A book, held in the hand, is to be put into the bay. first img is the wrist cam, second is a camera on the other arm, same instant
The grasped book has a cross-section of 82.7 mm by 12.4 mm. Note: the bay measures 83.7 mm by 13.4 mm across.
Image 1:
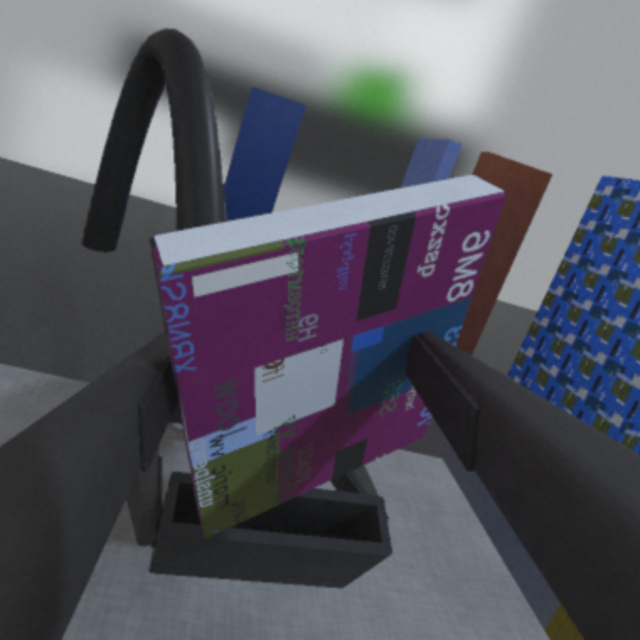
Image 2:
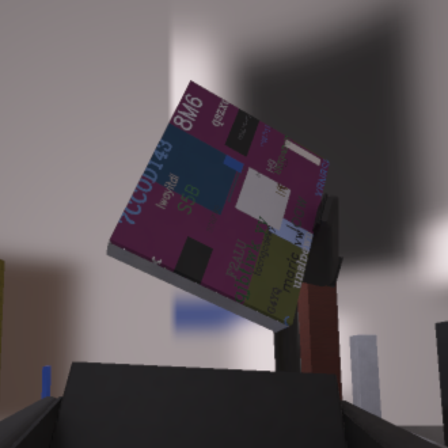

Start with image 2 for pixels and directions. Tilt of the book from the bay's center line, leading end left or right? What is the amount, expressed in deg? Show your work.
Leading end at x=200, y=291
50 mm back along its center line: x=231, y=203
If it were straight, that would be at x=206, y=209
The difference has a component of 24.8 px right
At about 2.07 px/mm, that's 24.8 / 2.07 = 12.0 mm
Its back end leans asin(12.0 / 50) = 14° that way, so its leading end points left
Final answer: left, 14 deg

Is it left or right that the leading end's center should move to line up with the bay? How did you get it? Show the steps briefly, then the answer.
Leading end at x=200, y=291, bay at x=200, y=379
Gap along the axis ≈ 37.9 mm
Pushed straight in, it lands at x=193, y=376
Its miss has a component of 6.8 px left
Scale that way ≈ 2.73 px/mm
Offset = 6.8 / 2.73 = 2.5 mm
Final answer: right

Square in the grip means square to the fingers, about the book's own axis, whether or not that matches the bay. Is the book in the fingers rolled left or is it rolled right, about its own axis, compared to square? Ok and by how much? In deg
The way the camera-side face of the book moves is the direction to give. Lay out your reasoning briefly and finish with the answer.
Across its leading end, its midline runs from x=108, y=249 to x=282, y=329
Square in the fingers, that would run from x=112, y=269 to x=298, y=316
So it's rolled about 23° right
Final answer: right, 23 deg

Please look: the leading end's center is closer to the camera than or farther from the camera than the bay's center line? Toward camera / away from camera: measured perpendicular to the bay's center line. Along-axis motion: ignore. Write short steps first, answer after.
Image 2: leading end at x=200, y=291, bay at x=200, y=379
Image 1: leading end at x=317, y=467, bay at x=281, y=513
Let g be the gap along the axis, d the offset away from image 2's camera, and s the offset to the right in image 2
s ≈ -2.5 mm
In image 2 it looks 36.2 mm out along the axis: 0.93 g - 0.36 d = 36.2
In image 1 it looks 0.3 mm across the axis (right is positive): 0.67 d - 0.74 s = 0.3
Solving: g = 38.0 mm, d = -2.3 mm
Final answer: closer

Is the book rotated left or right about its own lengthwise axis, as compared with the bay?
right

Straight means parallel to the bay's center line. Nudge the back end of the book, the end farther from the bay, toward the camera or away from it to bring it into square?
Away from it

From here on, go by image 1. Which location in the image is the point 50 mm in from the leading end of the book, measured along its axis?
x=328, y=370

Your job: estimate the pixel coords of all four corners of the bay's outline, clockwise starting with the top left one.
x=179, y=482, x=376, y=505, x=382, y=543, x=171, y=522

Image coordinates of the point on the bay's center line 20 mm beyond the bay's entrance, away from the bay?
x=296, y=493

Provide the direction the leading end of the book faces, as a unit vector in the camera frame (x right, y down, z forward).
[-0.02, 0.85, 0.53]

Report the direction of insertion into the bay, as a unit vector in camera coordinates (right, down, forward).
[-0.27, 0.75, 0.60]

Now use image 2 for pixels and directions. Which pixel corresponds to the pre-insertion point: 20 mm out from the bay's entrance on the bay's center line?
x=203, y=331

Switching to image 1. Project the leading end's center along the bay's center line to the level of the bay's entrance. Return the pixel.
x=287, y=507
